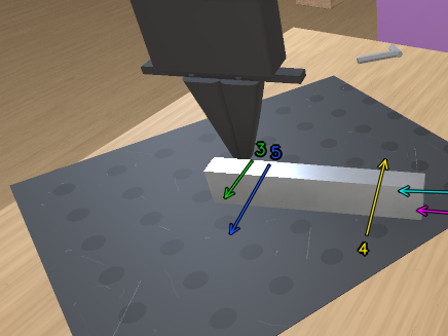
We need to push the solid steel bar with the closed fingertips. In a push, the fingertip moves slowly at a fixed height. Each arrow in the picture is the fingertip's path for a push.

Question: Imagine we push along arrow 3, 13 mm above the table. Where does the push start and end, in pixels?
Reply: From (251, 161) to (225, 197)

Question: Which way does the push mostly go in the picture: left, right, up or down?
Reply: down

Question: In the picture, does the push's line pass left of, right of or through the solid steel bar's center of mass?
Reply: Left of it

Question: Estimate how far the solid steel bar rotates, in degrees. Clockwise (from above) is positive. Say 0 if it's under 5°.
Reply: -21
